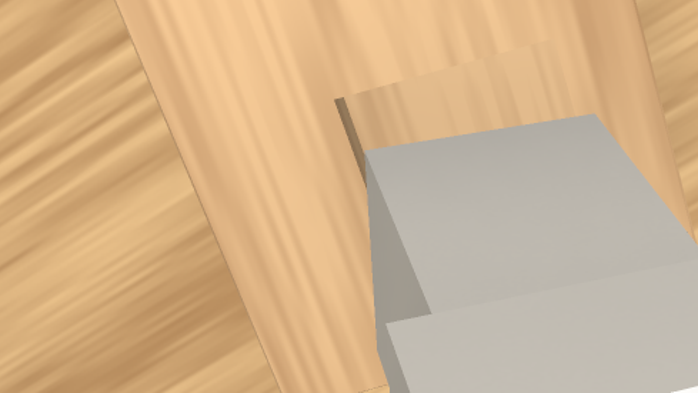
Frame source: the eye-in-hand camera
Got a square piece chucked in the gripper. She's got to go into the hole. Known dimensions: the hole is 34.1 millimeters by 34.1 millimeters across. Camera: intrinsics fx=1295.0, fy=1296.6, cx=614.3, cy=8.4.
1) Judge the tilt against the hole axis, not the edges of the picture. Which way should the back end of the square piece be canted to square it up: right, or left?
It should be canted left.
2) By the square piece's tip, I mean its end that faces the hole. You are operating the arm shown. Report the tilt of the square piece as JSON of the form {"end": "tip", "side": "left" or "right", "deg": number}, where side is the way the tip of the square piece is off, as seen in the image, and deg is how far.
{"end": "tip", "side": "left", "deg": 13}
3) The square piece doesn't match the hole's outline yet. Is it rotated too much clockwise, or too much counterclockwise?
It's rotated too much clockwise.
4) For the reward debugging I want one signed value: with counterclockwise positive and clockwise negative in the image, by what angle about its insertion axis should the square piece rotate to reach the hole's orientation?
14°
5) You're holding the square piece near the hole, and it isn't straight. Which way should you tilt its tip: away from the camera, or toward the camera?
away
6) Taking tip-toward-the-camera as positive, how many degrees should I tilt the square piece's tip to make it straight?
-3 degrees
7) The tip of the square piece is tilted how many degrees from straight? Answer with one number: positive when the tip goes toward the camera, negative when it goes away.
+3°
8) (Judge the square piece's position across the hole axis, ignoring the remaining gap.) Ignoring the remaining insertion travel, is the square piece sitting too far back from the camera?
Yes.
